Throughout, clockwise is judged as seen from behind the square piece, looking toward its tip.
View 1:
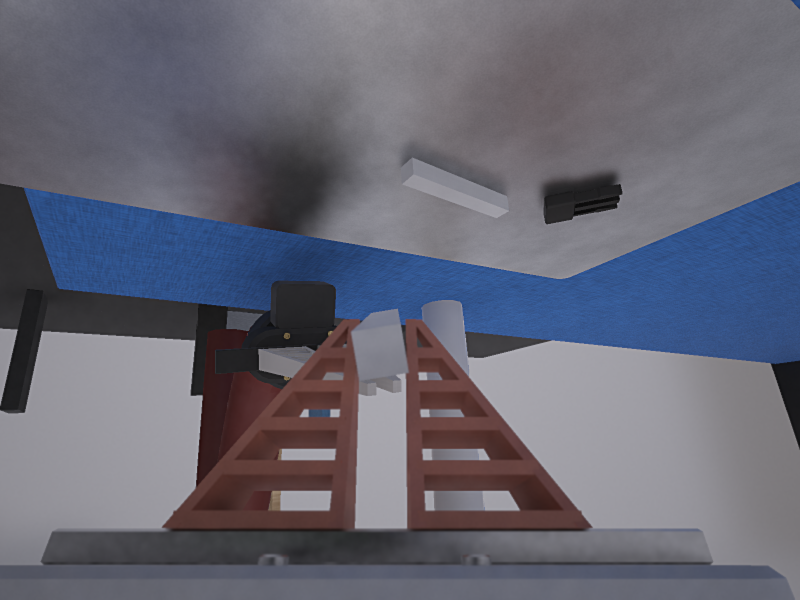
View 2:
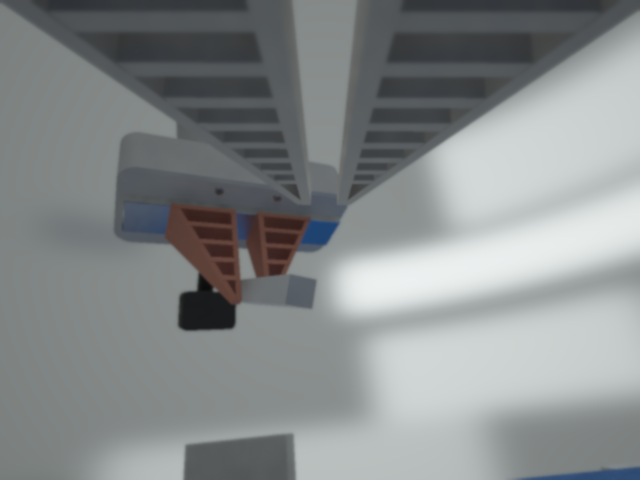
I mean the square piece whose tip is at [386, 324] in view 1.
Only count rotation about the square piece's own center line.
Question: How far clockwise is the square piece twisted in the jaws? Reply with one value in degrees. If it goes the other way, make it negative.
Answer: -9
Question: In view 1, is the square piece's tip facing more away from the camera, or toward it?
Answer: Away
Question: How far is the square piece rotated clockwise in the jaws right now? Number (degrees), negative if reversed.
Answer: -9
